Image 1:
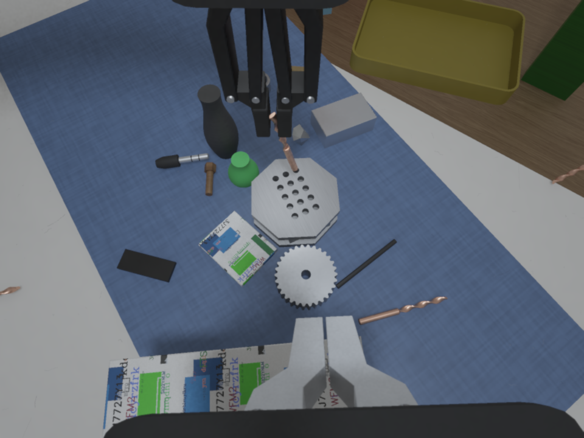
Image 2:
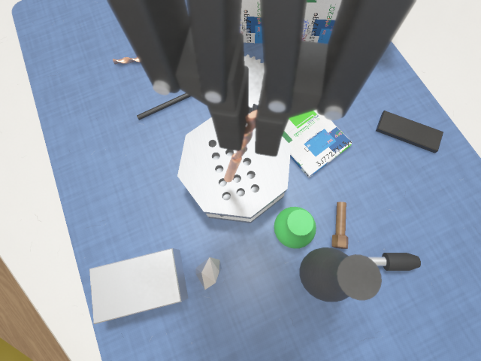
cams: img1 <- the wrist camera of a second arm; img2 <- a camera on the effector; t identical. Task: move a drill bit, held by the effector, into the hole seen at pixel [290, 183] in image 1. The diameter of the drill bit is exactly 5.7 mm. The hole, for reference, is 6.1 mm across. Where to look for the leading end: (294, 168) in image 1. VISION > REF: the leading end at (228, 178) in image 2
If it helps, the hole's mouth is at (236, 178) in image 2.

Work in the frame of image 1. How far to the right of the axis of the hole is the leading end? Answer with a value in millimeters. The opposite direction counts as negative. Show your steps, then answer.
Leading end at (294, 168), hole at (290, 183)
Gap along the axis ≈ 16.6 mm
Pushed straight in, it lands at (294, 177)
Its miss has a component of 4.2 px right
Scale that way ≈ 1.09 px/mm
Offset = 4.2 / 1.09 = 3.9 mm
So: 3.9
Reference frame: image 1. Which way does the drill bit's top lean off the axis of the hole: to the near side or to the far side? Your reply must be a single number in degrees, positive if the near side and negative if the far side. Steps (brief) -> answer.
Leading end at (294, 168)
50 mm back along its center line: (282, 138)
If it were straight, that would be at (294, 134)
The difference has a component of 2.6 px to the near side
At about 1.12 px/mm, that's 2.6 / 1.12 = 2.3 mm
Its top leans asin(2.3 / 50) = 3° that way, so its leading end points to the far side
So: 3
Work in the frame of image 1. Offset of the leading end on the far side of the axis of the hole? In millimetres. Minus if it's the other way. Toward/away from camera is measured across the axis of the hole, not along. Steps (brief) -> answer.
Image 1: leading end at (294, 168), hole at (290, 183)
Image 2: leading end at (228, 178), hole at (236, 178)
Let g be the gap along the axis, d the offset away from image 1's camera, and s the offset to the right in image 1
s ≈ 3.8 mm
In image 1 it looks 12.8 mm out along the axis: 0.47 g + 0.89 d - 0.01 s = 12.8
In image 2 it looks 0.9 mm out along the axis: 0.3 g - 0.91 d + 0.3 s = 0.9
Solving: g = 16.5 mm, d = 5.7 mm
So: 5.7
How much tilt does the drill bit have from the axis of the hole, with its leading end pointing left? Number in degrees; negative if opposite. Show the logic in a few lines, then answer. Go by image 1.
Leading end at (294, 168)
50 mm back along its center line: (282, 138)
If it were straight, that would be at (294, 134)
The difference has a component of 12.9 px left
At about 1.33 px/mm, that's 12.9 / 1.33 = 9.7 mm
Its top leans asin(9.7 / 50) = 11° that way, so its leading end points right
So: -11
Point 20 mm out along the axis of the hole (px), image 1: (290, 172)
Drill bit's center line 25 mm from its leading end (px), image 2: (233, 164)
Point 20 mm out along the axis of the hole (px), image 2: (235, 169)
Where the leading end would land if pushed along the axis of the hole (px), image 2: (230, 185)
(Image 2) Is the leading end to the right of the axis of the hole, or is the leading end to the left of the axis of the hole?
Left
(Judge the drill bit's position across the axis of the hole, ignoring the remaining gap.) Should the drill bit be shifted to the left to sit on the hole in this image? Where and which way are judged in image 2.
No
